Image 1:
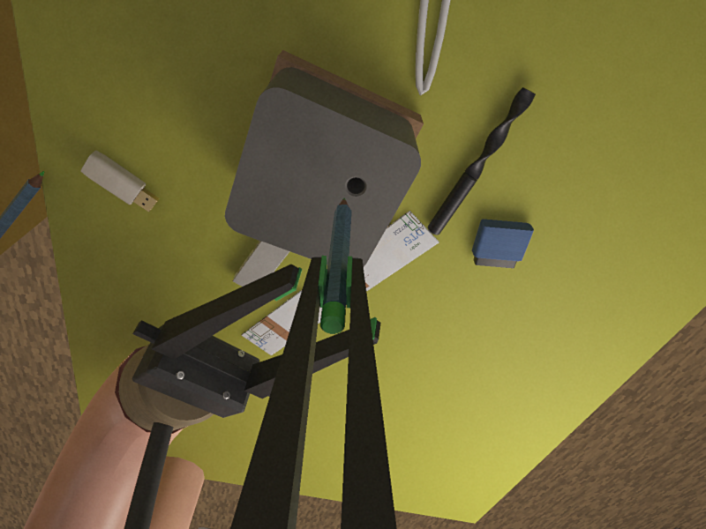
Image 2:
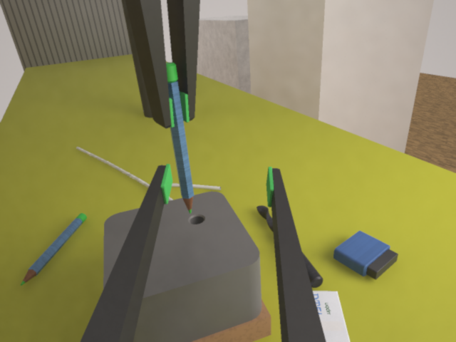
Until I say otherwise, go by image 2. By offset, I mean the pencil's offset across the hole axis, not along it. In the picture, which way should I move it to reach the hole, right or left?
right
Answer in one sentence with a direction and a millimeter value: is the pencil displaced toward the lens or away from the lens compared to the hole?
It is displaced 5.0 mm toward the lens.
